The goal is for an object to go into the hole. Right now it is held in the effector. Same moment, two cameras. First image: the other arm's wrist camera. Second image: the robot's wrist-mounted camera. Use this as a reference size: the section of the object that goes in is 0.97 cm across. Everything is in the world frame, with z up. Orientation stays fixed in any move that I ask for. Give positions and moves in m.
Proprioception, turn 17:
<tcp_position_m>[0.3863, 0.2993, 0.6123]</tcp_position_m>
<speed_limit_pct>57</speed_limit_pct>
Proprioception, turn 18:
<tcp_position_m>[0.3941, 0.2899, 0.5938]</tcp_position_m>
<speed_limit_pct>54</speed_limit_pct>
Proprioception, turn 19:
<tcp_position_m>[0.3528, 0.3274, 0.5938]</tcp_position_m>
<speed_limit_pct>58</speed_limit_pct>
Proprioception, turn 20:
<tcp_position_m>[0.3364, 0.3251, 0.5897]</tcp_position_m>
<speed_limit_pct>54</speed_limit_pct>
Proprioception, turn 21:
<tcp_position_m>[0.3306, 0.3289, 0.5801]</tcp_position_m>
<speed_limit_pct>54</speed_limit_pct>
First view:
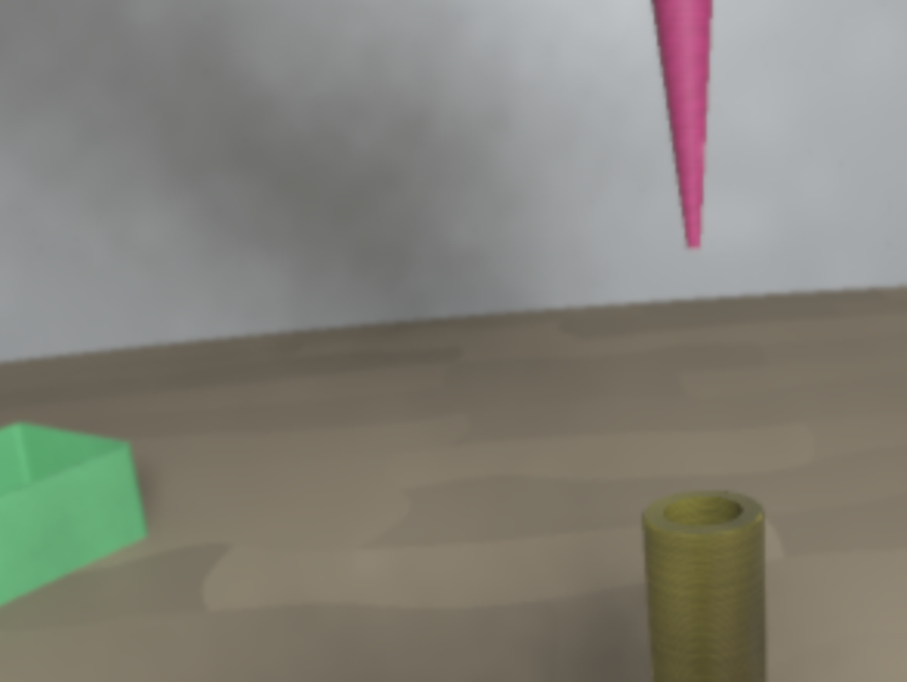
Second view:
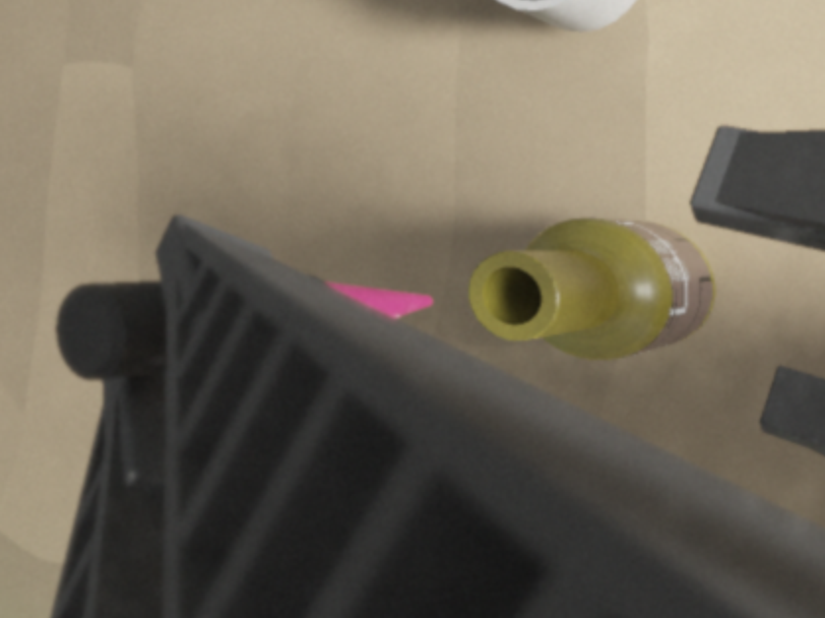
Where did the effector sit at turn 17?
[0.3863, 0.2993, 0.6123]

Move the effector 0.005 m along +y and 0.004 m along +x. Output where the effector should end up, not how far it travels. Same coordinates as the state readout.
[0.3346, 0.3339, 0.5801]
